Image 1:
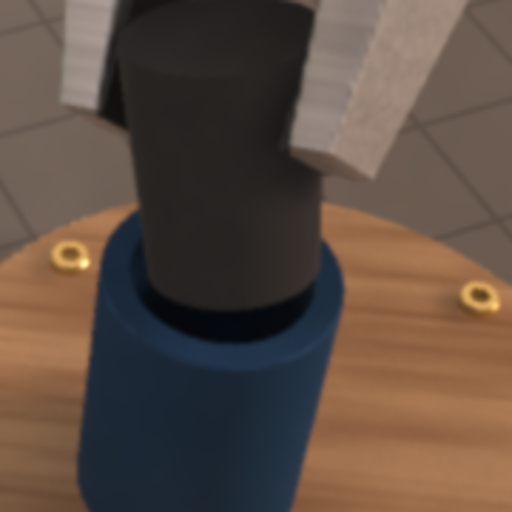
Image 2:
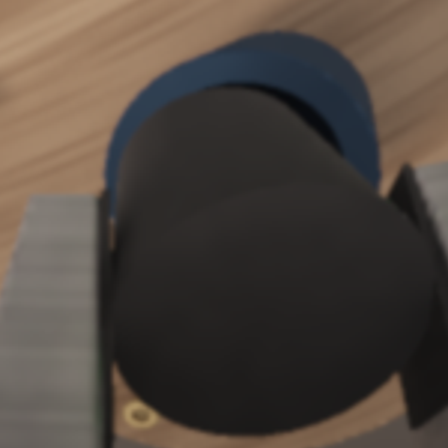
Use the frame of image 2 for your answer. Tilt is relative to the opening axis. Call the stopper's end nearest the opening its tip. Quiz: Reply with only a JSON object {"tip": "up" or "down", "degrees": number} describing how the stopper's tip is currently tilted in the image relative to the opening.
{"tip": "up", "degrees": 11}
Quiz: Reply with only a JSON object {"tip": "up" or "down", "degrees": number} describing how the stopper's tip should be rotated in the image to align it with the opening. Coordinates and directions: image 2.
{"tip": "down", "degrees": 11}
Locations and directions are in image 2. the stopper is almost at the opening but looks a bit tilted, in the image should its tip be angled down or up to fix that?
its tip should be angled down.
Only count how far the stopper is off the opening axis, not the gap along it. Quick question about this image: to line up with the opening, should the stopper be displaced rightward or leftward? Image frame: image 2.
It should be displaced rightward.
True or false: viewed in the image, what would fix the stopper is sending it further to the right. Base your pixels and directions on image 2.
True
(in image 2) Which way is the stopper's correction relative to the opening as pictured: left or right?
Right
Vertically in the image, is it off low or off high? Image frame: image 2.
High
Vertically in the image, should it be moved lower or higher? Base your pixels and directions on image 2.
Lower
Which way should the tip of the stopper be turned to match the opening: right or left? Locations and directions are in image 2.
Right
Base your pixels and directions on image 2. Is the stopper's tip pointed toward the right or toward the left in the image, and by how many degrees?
Toward the left, 17°
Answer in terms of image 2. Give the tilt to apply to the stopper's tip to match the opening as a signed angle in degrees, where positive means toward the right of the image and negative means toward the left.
+17°
